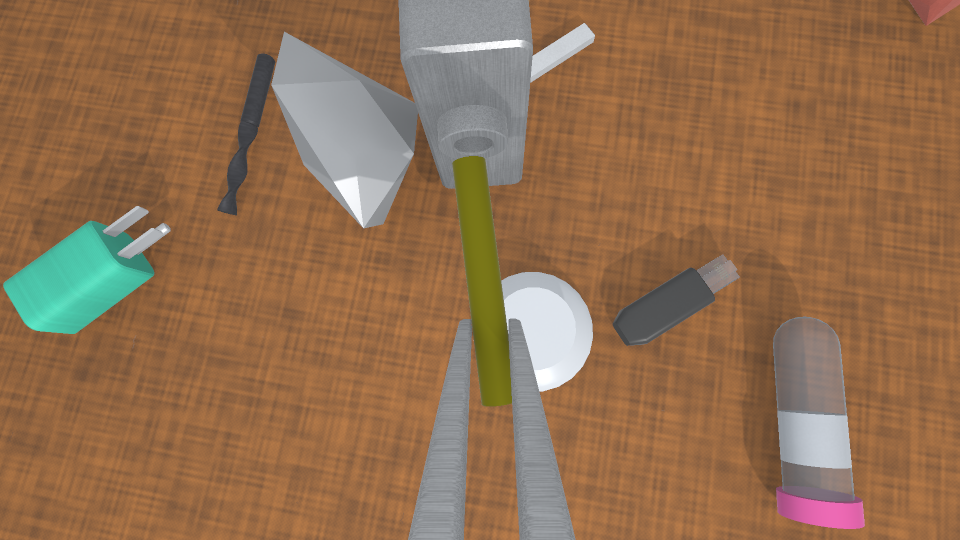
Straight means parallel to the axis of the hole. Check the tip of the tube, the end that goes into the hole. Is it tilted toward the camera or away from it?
Toward the camera
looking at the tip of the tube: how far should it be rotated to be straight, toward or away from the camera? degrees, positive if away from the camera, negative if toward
+4.7°
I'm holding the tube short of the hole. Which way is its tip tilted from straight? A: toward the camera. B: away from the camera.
A
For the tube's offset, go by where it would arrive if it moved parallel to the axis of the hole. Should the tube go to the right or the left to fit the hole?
It should go to the right.
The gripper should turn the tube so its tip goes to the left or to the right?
So the tip goes to the right.
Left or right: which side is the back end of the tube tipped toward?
Right
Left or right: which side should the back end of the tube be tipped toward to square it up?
Left
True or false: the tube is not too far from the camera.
True
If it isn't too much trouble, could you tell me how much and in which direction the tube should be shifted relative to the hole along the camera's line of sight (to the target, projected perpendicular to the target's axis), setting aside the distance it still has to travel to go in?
3.3 mm away from the camera
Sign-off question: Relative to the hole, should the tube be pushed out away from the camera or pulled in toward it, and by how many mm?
Out away from the camera, 3.3 mm
